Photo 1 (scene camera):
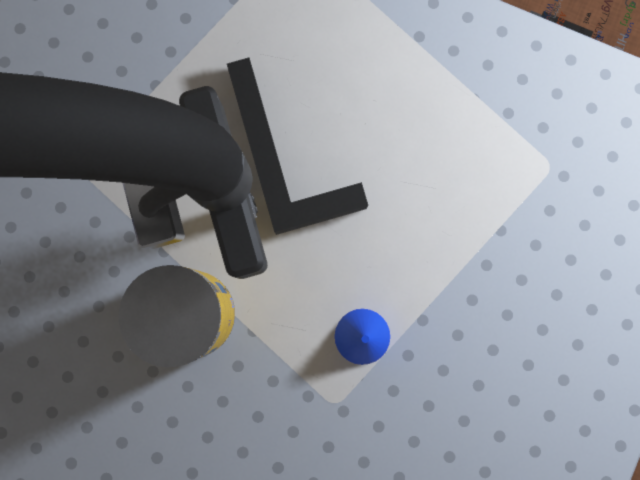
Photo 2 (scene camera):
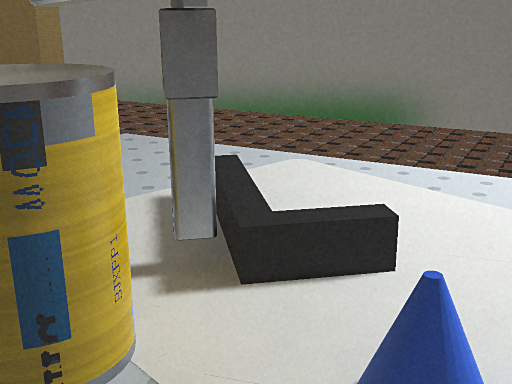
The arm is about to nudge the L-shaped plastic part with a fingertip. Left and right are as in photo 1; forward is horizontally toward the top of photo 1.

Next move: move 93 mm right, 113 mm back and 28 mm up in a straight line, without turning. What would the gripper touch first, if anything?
The L-shaped plastic part
